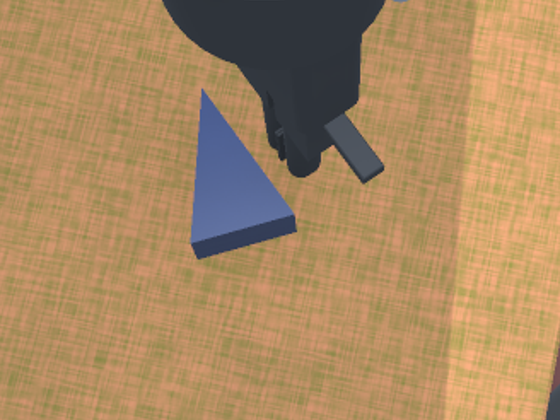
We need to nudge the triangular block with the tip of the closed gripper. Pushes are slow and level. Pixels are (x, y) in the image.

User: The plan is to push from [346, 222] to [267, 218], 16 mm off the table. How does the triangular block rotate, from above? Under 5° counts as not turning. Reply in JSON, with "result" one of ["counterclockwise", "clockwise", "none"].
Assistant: {"result": "clockwise"}
